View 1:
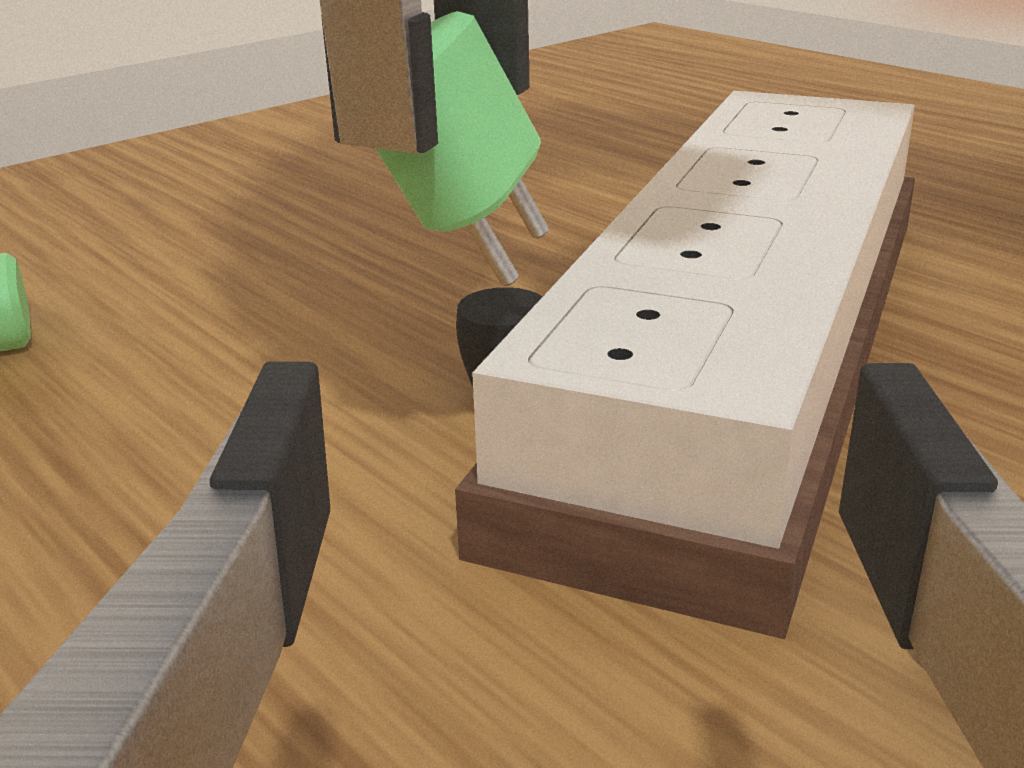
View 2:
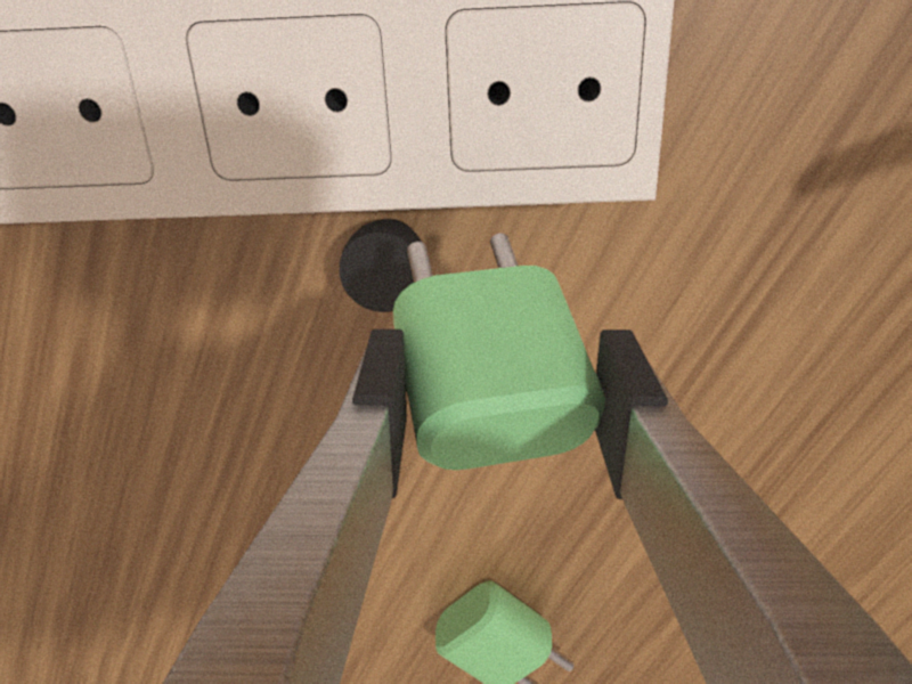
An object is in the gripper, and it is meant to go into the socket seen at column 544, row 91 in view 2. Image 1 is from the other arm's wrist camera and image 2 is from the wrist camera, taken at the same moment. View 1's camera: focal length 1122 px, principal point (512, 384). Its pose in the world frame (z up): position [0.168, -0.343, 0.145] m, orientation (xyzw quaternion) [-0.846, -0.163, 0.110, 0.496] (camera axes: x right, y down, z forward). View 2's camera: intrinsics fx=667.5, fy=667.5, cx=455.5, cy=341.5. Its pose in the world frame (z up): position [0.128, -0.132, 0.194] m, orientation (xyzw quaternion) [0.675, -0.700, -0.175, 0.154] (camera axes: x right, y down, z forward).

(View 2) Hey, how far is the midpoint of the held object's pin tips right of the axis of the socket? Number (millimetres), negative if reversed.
-18.1
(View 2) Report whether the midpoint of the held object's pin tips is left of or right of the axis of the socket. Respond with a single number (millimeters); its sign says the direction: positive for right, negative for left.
-18.1
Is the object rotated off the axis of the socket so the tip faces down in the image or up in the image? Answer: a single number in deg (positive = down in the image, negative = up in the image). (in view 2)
-24
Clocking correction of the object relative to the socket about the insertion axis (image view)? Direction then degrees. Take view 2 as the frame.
CCW 2 deg
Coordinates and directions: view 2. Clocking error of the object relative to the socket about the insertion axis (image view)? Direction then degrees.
CW 2 deg
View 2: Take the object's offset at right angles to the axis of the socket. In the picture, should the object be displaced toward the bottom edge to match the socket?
No
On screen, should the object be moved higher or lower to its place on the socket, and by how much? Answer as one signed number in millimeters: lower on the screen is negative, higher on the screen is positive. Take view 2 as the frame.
+32.0 mm
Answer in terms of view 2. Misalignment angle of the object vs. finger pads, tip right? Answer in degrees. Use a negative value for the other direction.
-12
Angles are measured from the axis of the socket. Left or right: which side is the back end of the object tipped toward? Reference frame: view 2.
Right
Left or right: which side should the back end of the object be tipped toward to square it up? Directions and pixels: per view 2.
Left
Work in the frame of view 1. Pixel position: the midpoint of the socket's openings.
(634, 333)
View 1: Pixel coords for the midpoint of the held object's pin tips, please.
(526, 256)
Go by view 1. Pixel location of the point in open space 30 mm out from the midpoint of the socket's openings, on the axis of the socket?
(639, 191)
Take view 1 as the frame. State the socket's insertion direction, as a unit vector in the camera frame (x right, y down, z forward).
[0.02, 0.88, 0.48]
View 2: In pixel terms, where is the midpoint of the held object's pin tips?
(457, 243)
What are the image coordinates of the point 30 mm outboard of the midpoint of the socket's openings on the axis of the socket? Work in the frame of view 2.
(561, 112)
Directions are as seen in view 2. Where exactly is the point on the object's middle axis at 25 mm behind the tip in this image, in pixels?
(482, 326)
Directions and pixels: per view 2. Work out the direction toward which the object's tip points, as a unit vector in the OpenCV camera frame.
[-0.20, -0.76, 0.62]
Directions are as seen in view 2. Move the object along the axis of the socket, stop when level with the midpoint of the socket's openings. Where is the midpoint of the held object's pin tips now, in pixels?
(458, 236)
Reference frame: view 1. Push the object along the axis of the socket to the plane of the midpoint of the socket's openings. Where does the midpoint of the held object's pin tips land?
(526, 276)
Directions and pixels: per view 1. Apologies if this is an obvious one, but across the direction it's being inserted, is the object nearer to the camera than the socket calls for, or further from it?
further
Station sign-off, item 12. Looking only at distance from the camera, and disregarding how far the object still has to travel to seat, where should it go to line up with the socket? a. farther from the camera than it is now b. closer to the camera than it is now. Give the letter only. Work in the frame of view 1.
b
